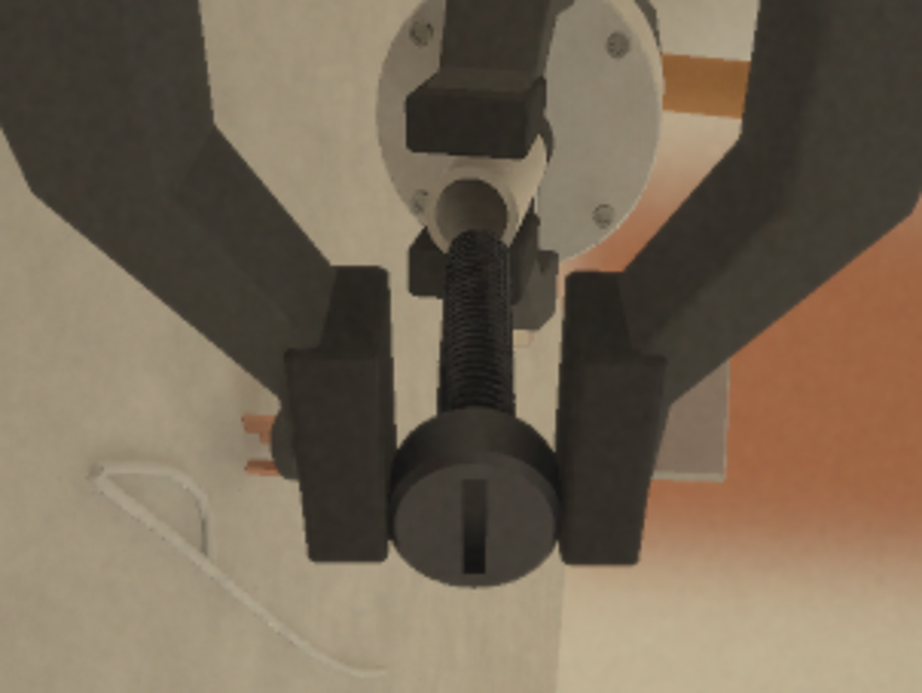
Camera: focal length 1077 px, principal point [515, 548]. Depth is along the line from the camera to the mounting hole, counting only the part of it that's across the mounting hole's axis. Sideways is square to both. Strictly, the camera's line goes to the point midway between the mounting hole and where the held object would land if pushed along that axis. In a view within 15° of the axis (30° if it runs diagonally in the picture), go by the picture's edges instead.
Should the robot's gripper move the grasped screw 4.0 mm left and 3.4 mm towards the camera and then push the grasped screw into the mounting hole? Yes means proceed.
No. Swing the grasped screw's tail end 11° left and 3° towards the camera, pivoting on its leading end. Then make that move, and slide it straight in.
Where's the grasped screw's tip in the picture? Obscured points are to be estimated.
[477, 257]
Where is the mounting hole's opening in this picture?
[471, 215]
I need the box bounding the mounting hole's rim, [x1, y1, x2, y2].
[435, 177, 507, 252]
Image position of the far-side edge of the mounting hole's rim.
[453, 246]
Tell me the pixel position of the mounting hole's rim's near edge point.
[489, 183]
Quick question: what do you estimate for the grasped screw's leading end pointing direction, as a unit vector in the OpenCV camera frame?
[-0.02, -0.64, 0.77]
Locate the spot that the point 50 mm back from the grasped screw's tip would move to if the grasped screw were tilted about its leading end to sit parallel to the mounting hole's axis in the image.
[409, 385]
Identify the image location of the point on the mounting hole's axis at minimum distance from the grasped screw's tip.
[466, 224]
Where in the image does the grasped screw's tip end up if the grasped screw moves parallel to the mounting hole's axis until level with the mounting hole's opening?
[482, 248]
